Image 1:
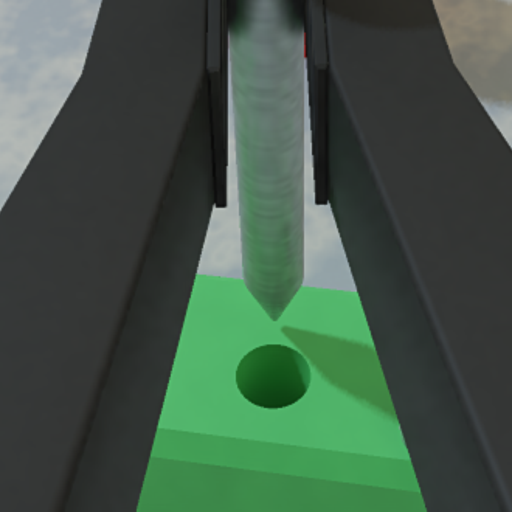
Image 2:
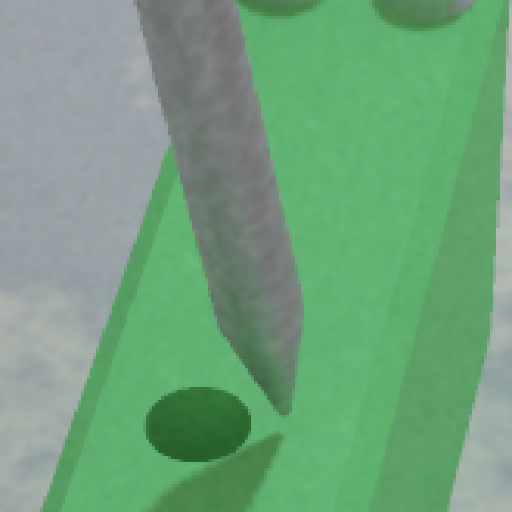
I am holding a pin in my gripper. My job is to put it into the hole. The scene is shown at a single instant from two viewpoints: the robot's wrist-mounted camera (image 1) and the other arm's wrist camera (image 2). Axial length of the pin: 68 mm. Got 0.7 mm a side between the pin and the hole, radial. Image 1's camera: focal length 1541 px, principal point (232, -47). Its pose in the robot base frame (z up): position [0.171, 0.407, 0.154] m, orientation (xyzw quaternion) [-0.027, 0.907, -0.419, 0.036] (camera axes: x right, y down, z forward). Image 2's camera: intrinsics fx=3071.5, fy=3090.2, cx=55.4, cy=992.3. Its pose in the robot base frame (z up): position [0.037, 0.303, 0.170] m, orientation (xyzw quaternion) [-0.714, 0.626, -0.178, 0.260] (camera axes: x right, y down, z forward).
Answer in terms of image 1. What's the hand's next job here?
Swing the pin's tail end 9° away from the camera, pivoting on its tip. Move the pin 5 mm toward the camera. Then guide it straight in.
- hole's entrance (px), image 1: (273, 375)
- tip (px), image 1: (274, 316)
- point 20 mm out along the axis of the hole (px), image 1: (267, 232)
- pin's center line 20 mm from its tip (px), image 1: (271, 204)
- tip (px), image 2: (284, 412)
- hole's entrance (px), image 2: (198, 424)
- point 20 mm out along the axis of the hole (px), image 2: (186, 166)
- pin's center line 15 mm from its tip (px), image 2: (239, 224)
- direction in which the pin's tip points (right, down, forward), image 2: [0.23, 0.58, 0.78]
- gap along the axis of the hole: 1 mm
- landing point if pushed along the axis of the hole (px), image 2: (284, 427)
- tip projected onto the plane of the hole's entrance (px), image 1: (275, 325)
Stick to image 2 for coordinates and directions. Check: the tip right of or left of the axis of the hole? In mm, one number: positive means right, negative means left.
5
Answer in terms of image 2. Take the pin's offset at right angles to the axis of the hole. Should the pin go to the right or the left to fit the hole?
It should go to the left.
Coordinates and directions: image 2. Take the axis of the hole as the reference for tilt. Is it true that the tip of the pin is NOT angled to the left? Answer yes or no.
yes
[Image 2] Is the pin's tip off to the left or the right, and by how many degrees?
The right, 9°
